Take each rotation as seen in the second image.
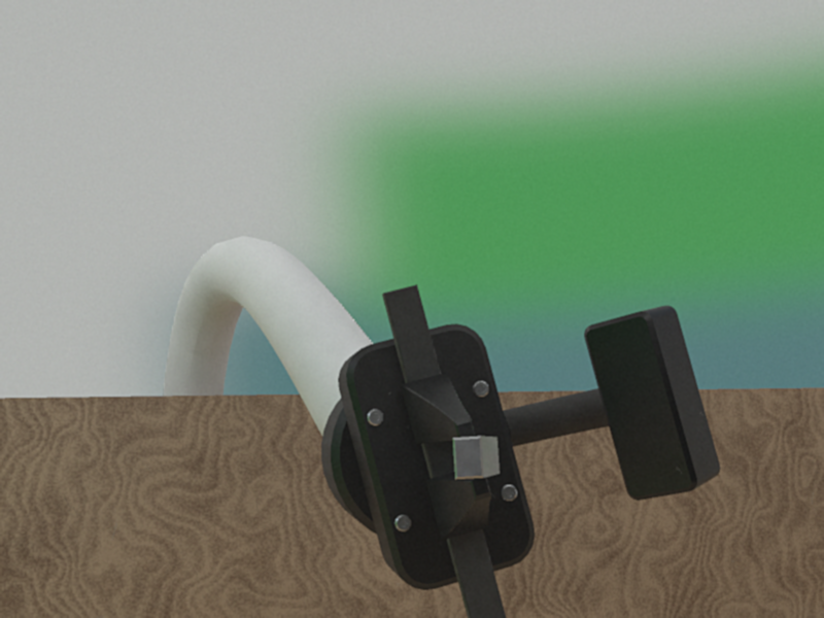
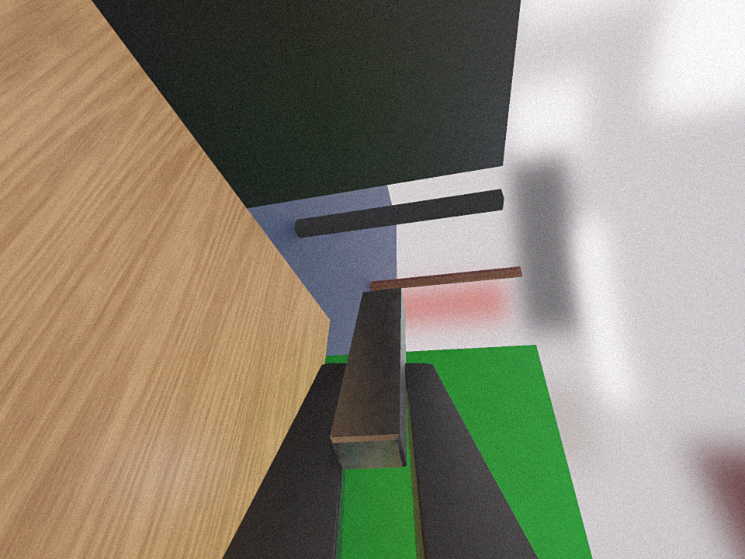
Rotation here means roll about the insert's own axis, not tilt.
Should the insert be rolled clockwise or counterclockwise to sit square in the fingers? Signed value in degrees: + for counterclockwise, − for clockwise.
-11
